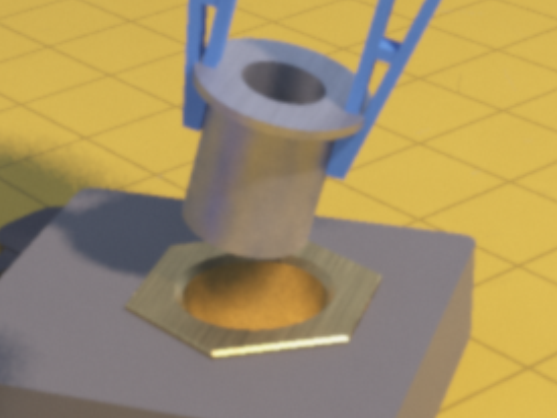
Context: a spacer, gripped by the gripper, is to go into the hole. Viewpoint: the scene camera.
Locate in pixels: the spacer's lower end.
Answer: x=245, y=221
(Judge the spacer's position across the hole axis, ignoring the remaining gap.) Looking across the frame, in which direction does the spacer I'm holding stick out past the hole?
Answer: To the left.
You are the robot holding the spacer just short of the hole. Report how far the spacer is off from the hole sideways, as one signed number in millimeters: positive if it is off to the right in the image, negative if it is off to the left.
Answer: -2 mm
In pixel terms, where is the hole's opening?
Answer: x=254, y=288
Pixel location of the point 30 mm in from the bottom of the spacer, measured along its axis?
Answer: x=282, y=87
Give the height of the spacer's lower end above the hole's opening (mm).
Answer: 11 mm
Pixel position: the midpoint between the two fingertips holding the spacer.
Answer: x=264, y=147
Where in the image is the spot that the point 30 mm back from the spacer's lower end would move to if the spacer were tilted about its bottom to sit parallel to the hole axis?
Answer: x=242, y=78
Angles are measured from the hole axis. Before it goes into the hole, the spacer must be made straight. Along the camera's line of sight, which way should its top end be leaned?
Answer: Away from the camera
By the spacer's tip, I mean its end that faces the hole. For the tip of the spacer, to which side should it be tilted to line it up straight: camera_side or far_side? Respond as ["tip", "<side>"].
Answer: ["tip", "camera_side"]
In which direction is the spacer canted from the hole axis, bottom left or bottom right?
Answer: Left
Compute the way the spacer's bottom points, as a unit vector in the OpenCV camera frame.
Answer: [-0.18, 0.82, 0.55]
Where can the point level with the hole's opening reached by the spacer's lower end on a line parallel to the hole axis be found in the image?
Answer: x=245, y=269
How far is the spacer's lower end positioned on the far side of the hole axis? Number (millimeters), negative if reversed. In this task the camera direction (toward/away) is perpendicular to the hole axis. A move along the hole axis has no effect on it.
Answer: +8
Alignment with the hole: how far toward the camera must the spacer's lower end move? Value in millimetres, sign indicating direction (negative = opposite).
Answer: +8
